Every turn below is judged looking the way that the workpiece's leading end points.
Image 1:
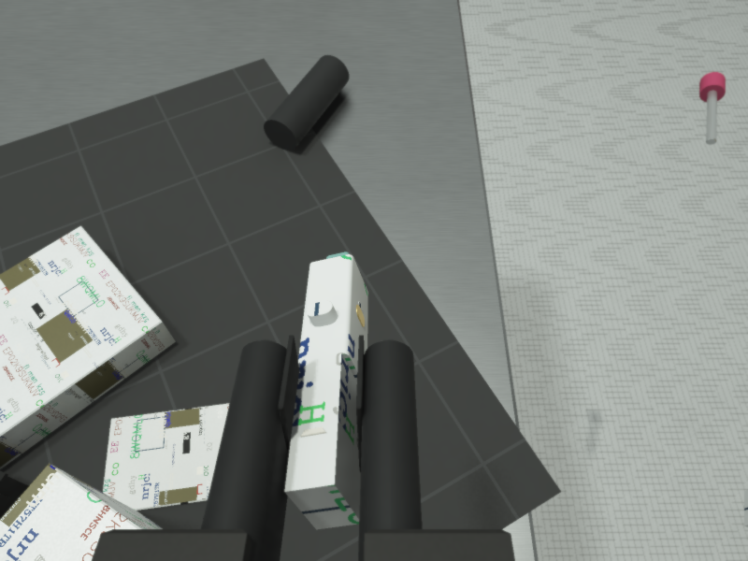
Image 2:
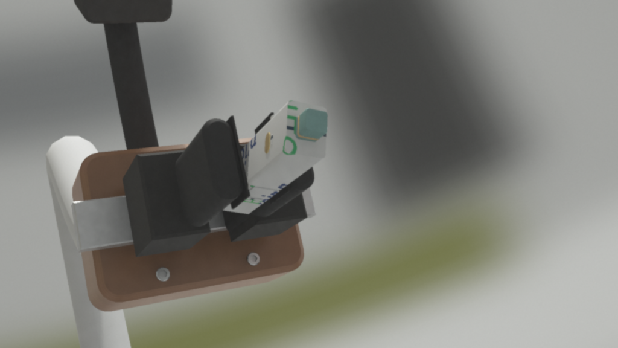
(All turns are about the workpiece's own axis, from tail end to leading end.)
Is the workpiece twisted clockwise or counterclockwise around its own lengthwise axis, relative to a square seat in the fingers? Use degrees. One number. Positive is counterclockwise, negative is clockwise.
+16
